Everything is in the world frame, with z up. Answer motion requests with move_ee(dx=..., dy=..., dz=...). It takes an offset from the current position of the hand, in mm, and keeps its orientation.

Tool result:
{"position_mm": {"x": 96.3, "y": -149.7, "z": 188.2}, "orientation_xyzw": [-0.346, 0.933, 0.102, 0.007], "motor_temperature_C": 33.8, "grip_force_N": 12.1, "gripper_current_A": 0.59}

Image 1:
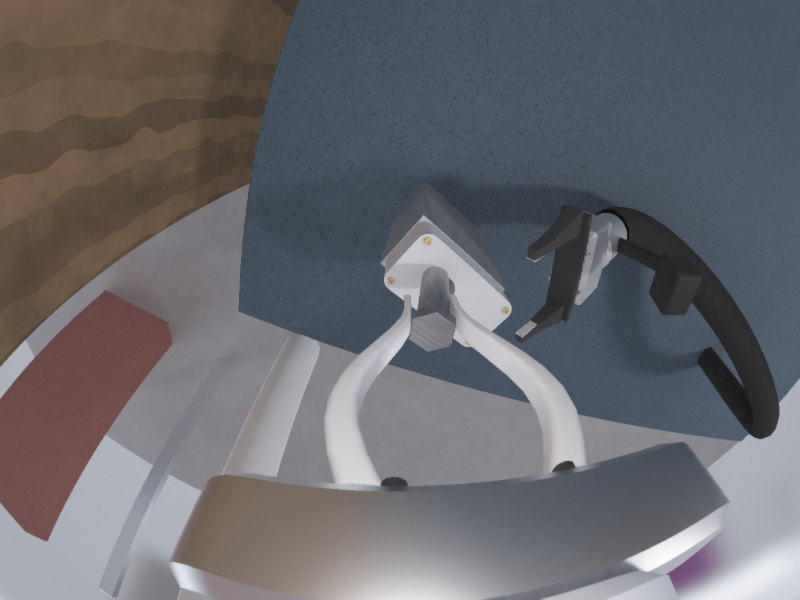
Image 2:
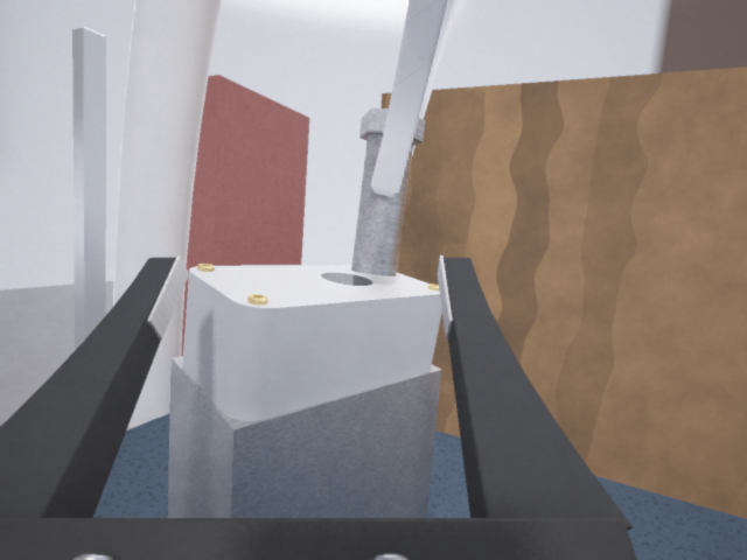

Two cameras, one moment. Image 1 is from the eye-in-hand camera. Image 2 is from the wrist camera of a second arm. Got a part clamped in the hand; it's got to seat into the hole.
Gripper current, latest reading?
0.59 A

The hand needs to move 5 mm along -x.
move_ee(dx=-5.0, dy=0.0, dz=0.0)
